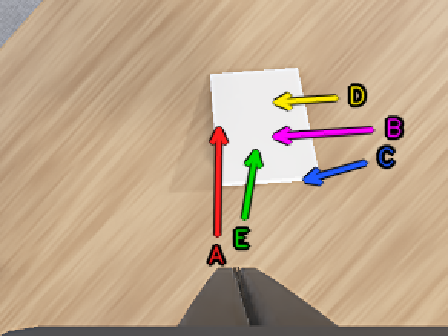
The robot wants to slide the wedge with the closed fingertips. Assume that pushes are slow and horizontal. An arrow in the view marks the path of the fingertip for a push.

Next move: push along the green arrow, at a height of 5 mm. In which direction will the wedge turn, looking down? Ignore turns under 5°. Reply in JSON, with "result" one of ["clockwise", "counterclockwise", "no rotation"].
{"result": "no rotation"}
